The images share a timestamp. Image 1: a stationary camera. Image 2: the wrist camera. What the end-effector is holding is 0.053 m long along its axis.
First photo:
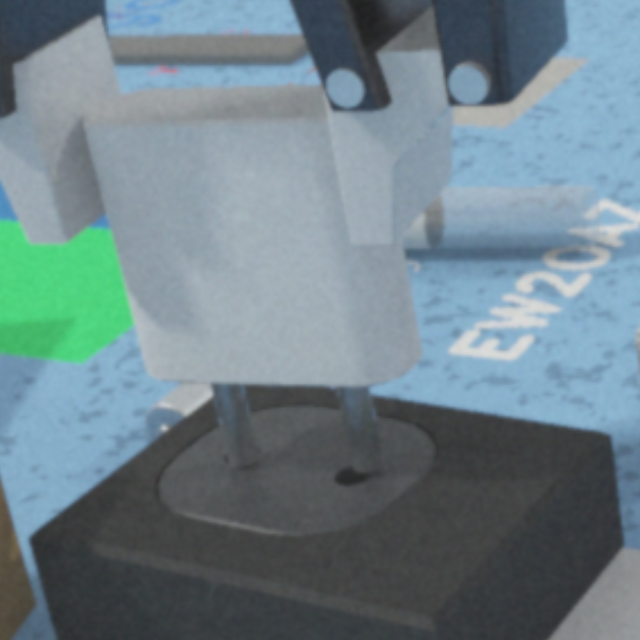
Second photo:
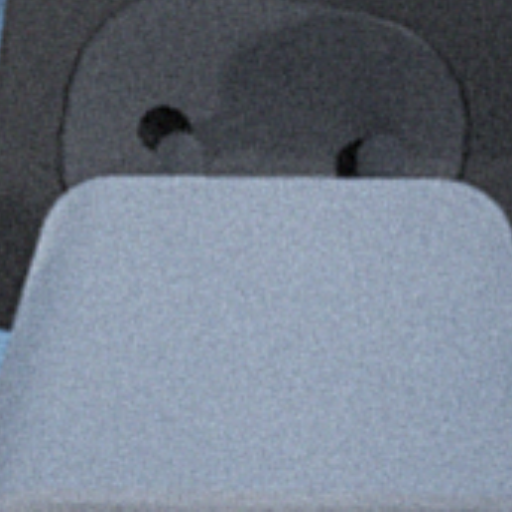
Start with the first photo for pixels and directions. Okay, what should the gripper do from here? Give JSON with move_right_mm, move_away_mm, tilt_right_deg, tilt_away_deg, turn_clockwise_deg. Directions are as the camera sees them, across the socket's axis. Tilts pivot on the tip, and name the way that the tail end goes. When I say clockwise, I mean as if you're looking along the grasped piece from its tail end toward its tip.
{"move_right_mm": -1.3, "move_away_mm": 1.1, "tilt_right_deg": 1, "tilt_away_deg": -1, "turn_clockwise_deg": 11}
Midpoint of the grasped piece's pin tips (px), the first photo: (306, 464)
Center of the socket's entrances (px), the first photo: (297, 464)
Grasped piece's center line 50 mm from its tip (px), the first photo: (231, 127)
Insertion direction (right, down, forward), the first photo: [0.10, 0.91, 0.40]
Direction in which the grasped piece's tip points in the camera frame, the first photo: [0.12, 0.91, 0.39]
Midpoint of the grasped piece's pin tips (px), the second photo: (280, 152)
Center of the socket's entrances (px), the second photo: (263, 147)
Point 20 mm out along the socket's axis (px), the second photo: (260, 269)
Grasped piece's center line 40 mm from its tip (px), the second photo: (270, 441)
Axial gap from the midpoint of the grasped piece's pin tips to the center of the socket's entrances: 0.4 mm
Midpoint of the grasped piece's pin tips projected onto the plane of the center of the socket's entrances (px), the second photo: (280, 150)
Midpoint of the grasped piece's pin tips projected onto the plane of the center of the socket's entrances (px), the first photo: (307, 466)

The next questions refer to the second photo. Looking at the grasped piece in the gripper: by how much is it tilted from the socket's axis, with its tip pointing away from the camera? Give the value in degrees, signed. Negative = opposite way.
0

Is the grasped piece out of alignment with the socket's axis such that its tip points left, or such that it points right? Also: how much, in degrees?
Right, 1°

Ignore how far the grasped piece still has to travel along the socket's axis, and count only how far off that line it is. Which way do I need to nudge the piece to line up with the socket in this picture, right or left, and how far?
Left, 1.7 mm
